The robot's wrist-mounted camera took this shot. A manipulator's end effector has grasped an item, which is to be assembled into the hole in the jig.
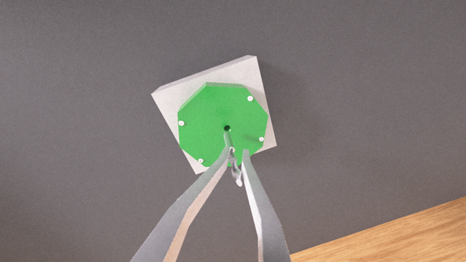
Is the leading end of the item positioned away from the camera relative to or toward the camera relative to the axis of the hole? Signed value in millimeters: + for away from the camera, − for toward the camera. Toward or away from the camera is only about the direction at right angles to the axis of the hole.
+1.6
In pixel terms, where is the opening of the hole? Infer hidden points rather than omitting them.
[227, 128]
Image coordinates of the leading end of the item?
[226, 134]
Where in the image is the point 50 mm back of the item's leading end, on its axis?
[233, 158]
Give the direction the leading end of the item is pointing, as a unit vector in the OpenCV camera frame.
[-0.15, -0.43, 0.89]
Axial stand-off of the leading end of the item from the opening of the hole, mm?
Unclear from this far: about 1 to 23 mm. A closer look would help.
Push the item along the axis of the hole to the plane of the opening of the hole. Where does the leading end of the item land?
[225, 130]
